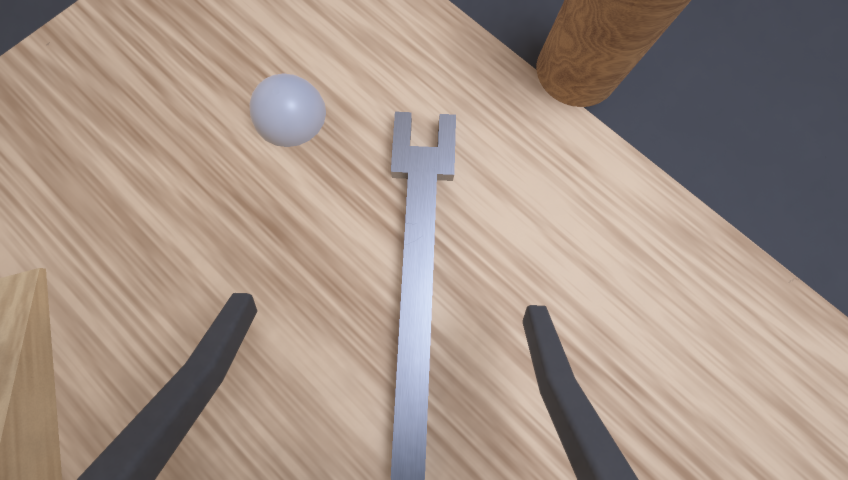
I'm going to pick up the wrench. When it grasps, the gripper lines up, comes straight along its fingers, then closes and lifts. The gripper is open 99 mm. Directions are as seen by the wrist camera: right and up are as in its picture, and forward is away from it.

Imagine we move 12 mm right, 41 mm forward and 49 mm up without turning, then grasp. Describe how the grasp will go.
It's held firmly, and lifts cleanly.

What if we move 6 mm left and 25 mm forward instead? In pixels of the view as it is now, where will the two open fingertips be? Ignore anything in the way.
[267, 293] and [494, 302]
